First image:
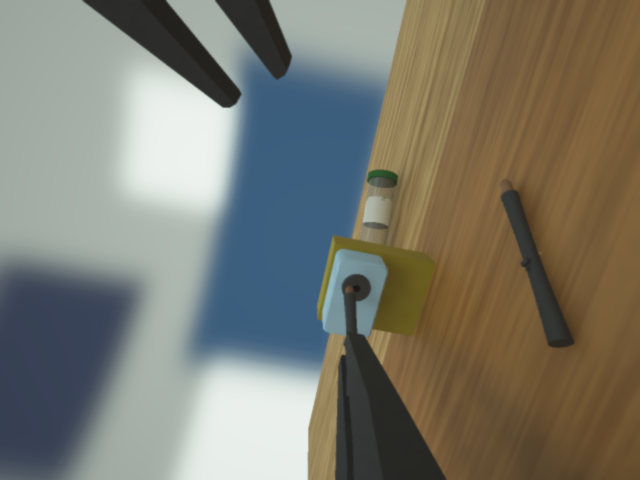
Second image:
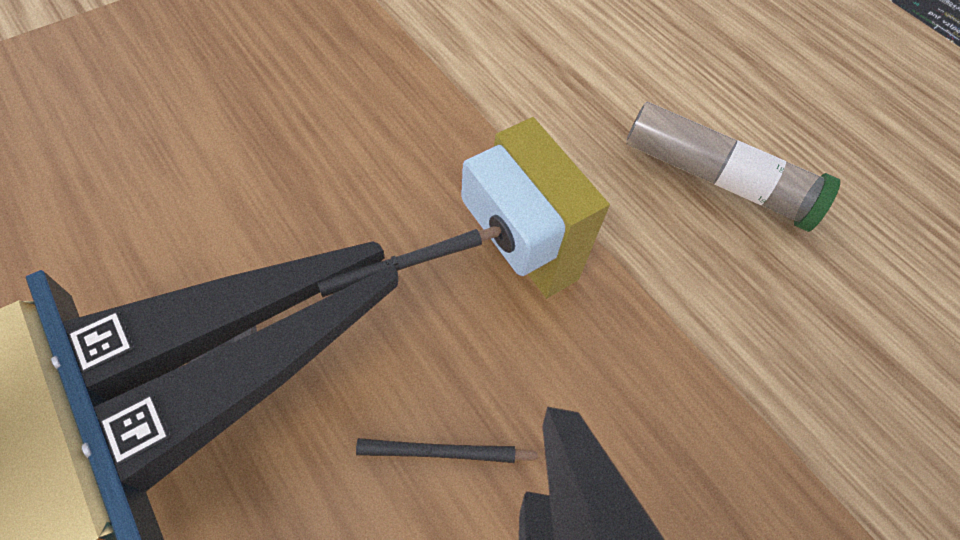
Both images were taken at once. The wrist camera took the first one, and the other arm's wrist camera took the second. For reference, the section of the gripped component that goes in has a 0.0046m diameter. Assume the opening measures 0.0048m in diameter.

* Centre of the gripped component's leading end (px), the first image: (349, 287)
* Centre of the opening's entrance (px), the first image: (356, 288)
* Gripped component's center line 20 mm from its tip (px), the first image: (350, 308)
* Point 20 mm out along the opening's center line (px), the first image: (360, 304)
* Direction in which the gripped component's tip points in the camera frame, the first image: [0.05, -0.44, 0.90]
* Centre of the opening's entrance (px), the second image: (499, 235)
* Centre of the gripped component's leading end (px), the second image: (499, 230)
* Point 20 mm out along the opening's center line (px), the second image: (460, 256)
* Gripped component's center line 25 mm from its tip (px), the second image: (444, 248)
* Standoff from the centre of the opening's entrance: 0.4 mm
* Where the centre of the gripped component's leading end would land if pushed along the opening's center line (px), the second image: (500, 229)
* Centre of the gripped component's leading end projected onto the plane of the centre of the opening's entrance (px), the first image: (349, 287)

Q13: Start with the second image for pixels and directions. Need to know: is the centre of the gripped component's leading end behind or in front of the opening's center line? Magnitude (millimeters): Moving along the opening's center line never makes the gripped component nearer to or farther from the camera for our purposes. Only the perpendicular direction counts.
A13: 4.0 mm in front

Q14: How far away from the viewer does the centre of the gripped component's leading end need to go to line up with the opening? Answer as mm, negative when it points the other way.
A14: 4.0

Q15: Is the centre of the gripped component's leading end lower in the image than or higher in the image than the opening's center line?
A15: Higher

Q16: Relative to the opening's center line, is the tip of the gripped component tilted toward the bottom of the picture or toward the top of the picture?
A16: Down

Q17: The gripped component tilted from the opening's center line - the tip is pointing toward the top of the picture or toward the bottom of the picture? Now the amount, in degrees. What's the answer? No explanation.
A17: 9° down

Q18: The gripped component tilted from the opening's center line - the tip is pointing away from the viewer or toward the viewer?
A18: Toward

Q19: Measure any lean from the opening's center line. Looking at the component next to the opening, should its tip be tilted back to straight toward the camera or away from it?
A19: Its tip should be tilted back away from the camera.

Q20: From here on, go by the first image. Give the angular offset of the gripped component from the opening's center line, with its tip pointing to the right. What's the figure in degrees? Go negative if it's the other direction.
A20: 5

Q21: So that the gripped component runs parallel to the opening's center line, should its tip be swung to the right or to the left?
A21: Left
